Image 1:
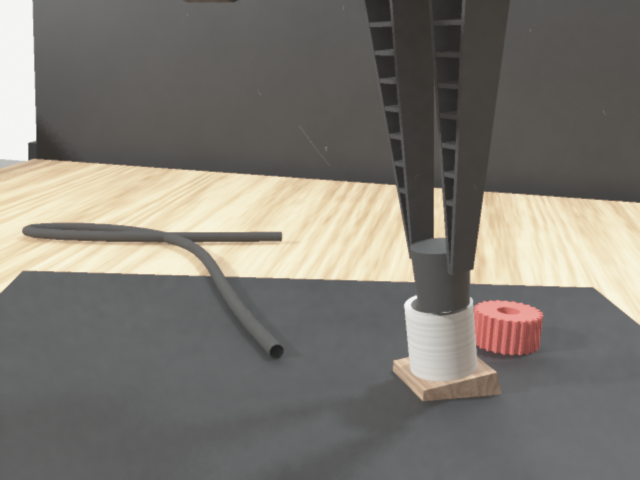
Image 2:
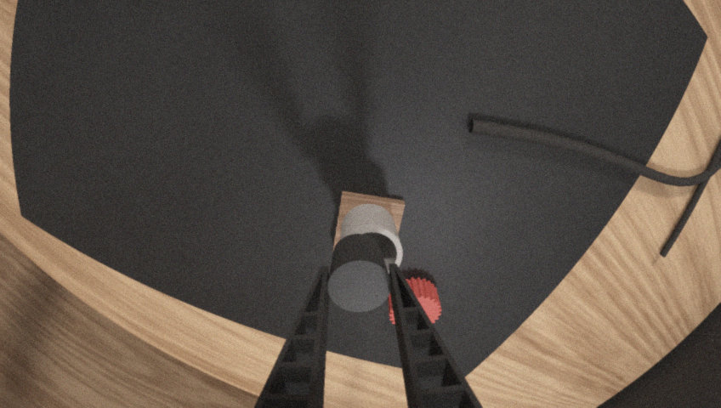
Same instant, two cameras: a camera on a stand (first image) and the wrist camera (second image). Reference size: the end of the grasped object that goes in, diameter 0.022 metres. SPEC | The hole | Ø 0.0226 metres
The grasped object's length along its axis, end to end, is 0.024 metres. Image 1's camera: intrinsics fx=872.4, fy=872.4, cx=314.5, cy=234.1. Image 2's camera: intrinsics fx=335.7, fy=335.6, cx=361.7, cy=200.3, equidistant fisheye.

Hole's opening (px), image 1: (438, 303)
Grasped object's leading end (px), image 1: (443, 303)
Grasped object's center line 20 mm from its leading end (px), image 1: (440, 255)
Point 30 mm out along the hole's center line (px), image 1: (432, 232)
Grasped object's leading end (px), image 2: (356, 255)
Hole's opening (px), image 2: (371, 255)
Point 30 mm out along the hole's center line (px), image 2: (376, 296)
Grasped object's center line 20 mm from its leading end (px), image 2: (359, 281)
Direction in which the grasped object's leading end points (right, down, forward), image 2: [-0.06, -0.36, 0.93]
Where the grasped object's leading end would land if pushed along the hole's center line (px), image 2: (356, 252)
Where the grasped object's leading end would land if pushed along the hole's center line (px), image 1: (444, 308)

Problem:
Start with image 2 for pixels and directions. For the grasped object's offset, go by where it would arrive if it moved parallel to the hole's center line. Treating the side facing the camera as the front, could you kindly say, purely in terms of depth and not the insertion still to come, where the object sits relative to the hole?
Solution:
In front of it

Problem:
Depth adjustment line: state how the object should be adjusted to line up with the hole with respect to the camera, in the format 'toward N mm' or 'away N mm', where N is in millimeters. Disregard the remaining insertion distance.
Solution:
away 2.0 mm

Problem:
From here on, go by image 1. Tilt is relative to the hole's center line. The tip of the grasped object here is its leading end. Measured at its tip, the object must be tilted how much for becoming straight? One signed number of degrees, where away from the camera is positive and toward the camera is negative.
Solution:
+2°
